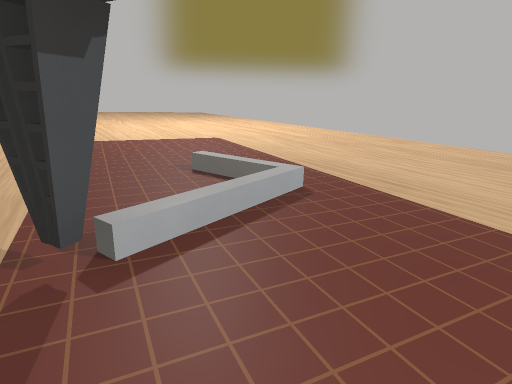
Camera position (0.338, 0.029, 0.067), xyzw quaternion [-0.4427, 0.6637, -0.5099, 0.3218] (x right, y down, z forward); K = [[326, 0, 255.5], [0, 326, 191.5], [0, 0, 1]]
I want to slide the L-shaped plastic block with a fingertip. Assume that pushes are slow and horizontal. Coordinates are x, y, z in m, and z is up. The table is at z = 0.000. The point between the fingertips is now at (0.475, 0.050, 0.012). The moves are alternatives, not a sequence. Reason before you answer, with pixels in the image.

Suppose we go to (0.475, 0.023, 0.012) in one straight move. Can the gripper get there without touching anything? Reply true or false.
Path of the gripper's tip: (61, 241) to (137, 231)
Height above the table: 0.012 m to 0.012 m
After 0.013 m, a finger hits the L-shaped plastic block at (112, 224).
Answer: false

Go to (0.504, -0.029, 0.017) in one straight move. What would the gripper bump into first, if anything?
Path of the gripper's tip: (61, 241) to (230, 192)
Height above the table: 0.012 m to 0.017 m
After 0.010 m, a finger hits the L-shaped plastic block at (110, 223).
Answer: The L-shaped plastic block
